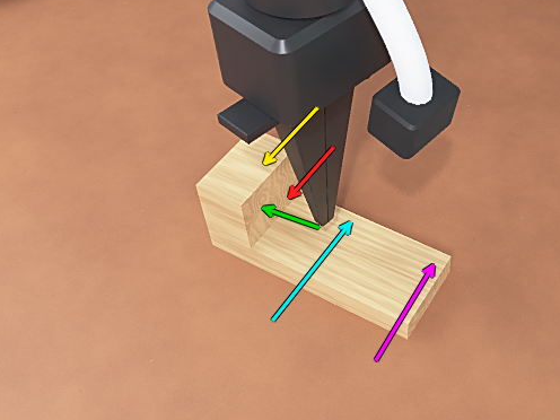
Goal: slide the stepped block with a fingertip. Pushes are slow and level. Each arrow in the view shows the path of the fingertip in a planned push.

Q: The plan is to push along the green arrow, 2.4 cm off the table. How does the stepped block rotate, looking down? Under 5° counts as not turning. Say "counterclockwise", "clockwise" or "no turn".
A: no turn
